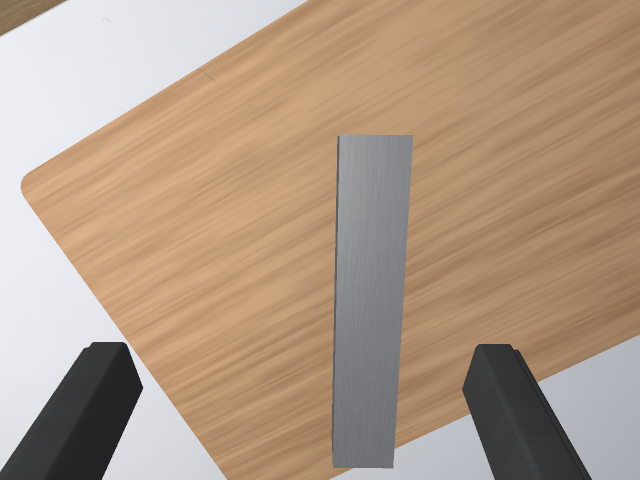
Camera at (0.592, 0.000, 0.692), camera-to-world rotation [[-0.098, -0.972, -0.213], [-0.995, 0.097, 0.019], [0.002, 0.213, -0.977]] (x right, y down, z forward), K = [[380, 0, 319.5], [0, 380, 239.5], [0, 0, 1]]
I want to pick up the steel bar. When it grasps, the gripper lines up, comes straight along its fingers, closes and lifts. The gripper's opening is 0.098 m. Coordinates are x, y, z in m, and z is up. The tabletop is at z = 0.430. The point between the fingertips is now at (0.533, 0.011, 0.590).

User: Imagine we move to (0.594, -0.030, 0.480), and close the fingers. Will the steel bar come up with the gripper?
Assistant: No.

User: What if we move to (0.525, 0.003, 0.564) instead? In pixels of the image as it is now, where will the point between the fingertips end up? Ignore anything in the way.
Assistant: (327, 345)

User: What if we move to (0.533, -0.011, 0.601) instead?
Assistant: (380, 381)
